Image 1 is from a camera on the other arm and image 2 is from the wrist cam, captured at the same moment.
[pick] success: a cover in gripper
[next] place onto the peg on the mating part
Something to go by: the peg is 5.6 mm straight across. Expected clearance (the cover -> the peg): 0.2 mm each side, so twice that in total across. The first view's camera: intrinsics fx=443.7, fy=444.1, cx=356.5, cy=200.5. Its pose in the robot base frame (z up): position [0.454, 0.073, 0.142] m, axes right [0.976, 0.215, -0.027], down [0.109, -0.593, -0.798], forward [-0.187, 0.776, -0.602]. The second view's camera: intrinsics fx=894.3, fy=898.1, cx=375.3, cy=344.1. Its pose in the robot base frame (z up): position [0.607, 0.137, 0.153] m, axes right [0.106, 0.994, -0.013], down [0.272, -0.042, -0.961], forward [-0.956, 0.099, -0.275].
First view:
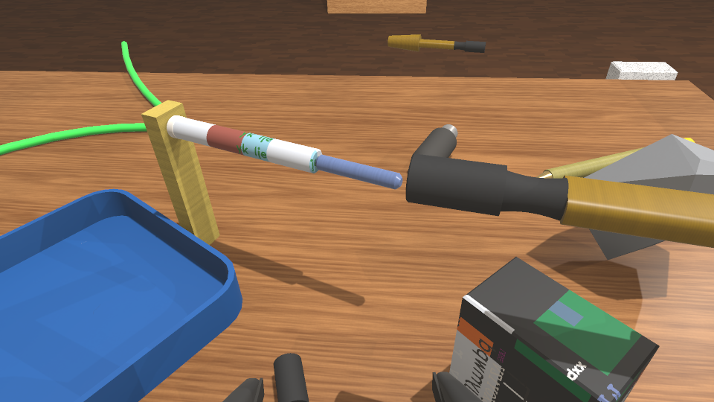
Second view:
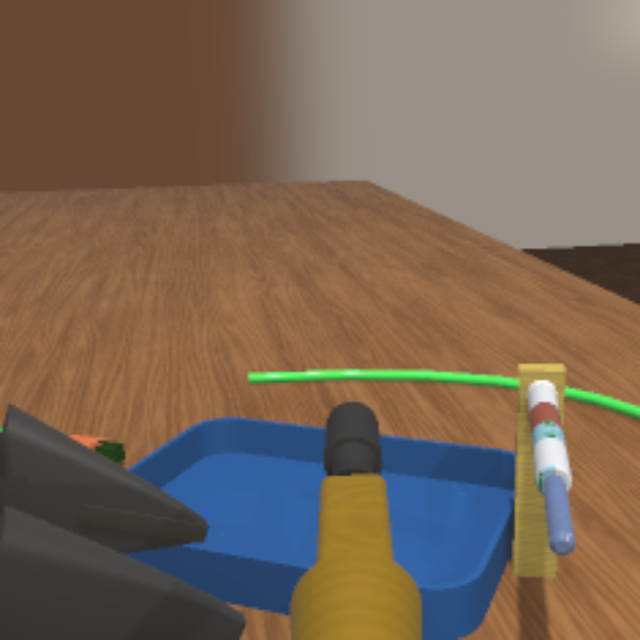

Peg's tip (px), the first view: (401, 182)
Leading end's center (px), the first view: (410, 177)
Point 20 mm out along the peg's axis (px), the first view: (460, 196)
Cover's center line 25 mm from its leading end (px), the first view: (538, 196)
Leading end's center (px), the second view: (352, 425)
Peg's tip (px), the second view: (562, 546)
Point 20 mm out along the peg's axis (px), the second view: (569, 597)
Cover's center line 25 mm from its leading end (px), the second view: (353, 480)
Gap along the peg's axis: 17.5 mm
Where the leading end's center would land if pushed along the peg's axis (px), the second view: (365, 395)
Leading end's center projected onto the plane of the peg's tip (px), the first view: (335, 159)
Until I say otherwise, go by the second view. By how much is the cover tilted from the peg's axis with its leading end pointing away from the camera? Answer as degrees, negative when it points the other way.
1
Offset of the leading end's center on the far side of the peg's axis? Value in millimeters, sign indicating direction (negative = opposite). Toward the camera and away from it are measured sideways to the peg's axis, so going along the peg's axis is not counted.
-29.7
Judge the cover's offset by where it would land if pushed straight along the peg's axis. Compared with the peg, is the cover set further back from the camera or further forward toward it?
Further forward
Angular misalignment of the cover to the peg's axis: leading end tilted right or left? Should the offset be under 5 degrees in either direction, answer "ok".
Left
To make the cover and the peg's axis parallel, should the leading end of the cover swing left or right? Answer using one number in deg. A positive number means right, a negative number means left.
9
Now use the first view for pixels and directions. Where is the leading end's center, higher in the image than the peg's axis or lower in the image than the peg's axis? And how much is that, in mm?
1.6 mm higher
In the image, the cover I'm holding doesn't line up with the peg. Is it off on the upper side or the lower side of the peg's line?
upper
